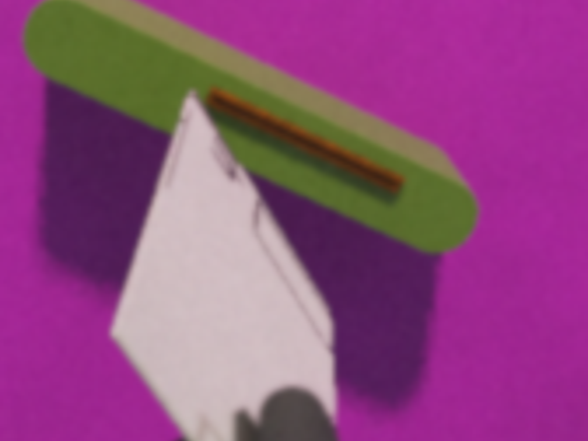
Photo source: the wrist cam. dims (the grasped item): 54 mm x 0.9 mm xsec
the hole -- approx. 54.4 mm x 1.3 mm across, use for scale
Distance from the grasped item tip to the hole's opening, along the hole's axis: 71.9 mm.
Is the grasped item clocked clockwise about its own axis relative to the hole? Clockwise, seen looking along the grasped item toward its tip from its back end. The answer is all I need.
yes
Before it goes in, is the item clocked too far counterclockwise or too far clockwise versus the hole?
clockwise
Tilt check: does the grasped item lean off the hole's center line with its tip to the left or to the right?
right
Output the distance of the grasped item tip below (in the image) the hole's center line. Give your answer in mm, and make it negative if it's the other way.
-5.8
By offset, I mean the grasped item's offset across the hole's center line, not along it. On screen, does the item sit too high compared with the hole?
Yes
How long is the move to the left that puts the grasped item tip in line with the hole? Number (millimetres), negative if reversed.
-12.5
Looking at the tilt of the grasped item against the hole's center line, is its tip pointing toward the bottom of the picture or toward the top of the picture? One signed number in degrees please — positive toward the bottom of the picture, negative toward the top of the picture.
-5
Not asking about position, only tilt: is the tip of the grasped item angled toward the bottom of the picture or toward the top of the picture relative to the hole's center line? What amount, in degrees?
up, 5°
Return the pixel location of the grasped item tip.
[263, 208]
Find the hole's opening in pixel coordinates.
[306, 142]
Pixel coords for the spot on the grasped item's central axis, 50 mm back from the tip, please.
[252, 344]
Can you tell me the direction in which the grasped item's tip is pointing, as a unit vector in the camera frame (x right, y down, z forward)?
[0.05, -0.44, 0.90]
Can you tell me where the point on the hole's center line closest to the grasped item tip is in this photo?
[325, 236]
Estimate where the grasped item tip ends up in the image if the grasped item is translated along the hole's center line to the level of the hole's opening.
[259, 120]
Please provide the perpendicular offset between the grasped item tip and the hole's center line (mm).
13.8 mm
